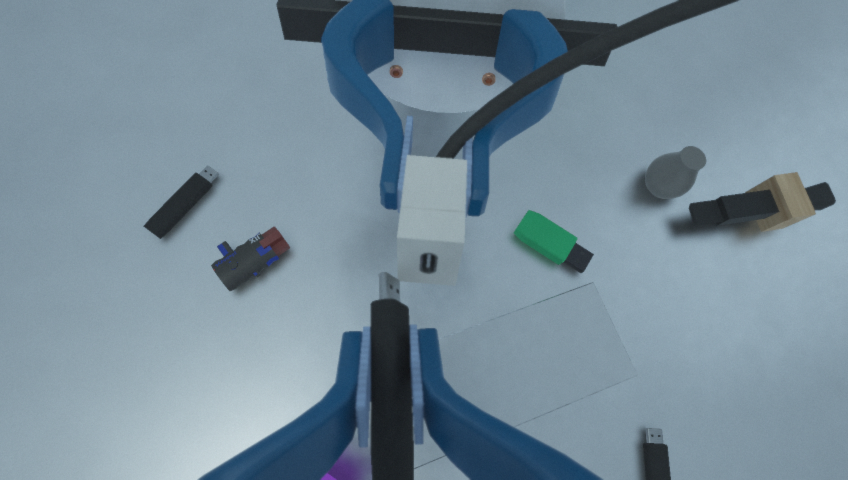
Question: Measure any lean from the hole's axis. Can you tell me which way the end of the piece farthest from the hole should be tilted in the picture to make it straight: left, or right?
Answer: Left

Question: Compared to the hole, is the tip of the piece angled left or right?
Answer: Left.

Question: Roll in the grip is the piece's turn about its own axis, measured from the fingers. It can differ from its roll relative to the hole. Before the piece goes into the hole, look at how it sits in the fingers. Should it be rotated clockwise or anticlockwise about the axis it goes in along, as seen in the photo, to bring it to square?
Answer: It should be rotated clockwise.

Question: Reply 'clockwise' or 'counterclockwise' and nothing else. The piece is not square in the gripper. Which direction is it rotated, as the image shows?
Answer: counterclockwise

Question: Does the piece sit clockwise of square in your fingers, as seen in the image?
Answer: No

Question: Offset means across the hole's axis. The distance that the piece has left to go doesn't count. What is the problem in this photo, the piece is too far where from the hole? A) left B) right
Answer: A

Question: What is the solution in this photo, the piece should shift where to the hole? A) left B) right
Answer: B

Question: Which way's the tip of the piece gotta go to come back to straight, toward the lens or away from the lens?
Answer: Away

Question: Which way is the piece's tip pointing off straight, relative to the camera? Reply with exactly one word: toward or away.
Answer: toward

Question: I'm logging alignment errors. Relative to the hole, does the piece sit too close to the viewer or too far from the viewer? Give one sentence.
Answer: It sits too far from the viewer.

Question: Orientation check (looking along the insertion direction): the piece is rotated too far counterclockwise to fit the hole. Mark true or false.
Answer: True

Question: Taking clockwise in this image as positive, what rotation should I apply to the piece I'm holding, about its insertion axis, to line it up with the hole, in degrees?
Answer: +24.8°

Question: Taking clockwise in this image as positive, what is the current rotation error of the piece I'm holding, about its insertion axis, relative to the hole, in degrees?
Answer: -24.8°
